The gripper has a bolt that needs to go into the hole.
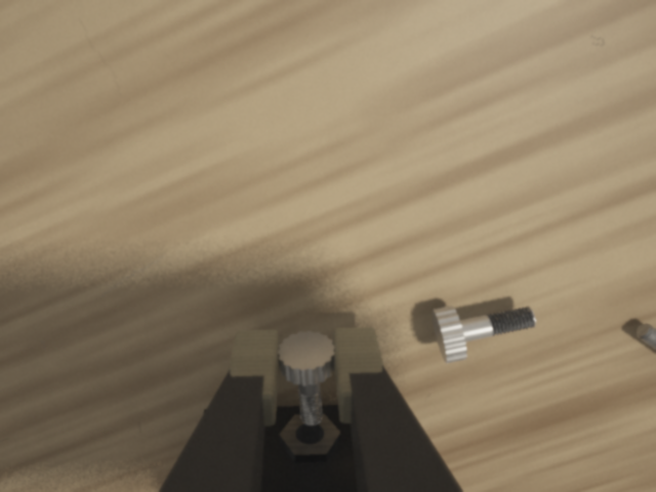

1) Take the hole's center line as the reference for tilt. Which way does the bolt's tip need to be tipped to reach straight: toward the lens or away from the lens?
Toward the lens, by 5.2°.

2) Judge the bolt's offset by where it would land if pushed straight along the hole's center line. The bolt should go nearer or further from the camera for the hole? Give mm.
Nearer, 3.3 mm.

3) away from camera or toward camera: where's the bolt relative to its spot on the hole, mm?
away from camera, 3.3 mm

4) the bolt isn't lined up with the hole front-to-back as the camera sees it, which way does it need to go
forward, toward the camera

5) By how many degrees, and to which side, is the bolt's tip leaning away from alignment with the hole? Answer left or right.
2.6 degrees, right

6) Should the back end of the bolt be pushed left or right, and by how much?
Right, 2.6°
